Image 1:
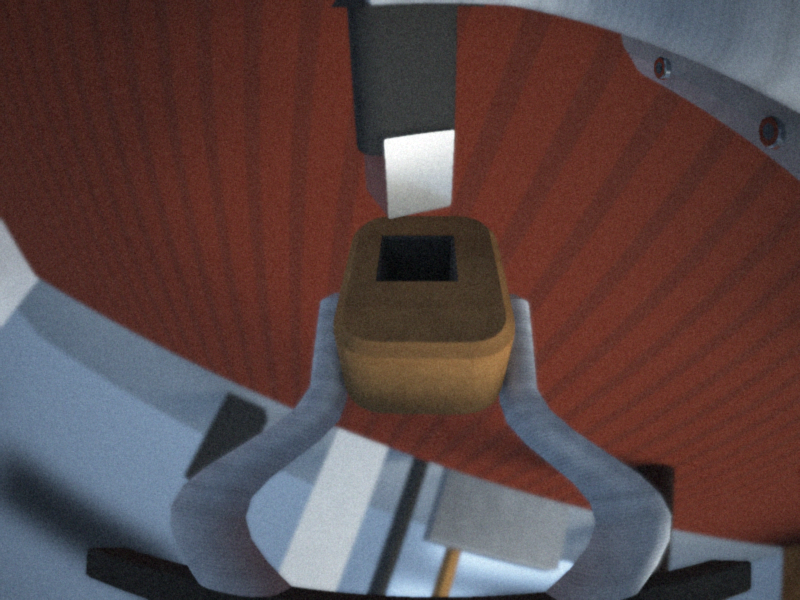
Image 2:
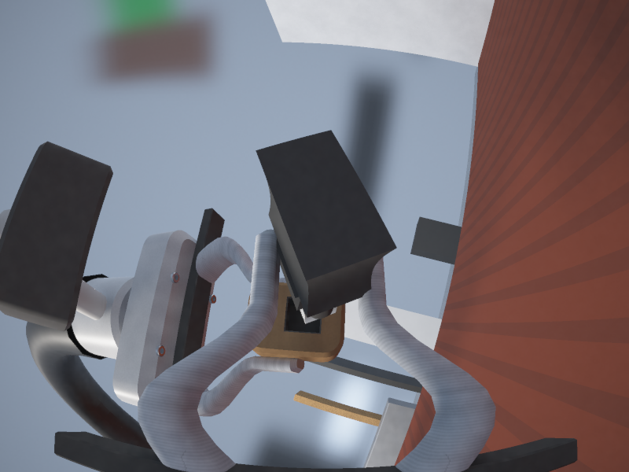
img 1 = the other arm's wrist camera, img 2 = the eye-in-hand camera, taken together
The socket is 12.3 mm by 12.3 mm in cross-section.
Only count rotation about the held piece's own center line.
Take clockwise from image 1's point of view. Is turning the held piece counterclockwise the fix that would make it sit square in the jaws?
No
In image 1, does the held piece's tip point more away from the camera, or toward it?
Away
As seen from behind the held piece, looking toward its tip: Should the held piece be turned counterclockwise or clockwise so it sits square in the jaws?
Clockwise
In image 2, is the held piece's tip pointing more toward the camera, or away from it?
Away
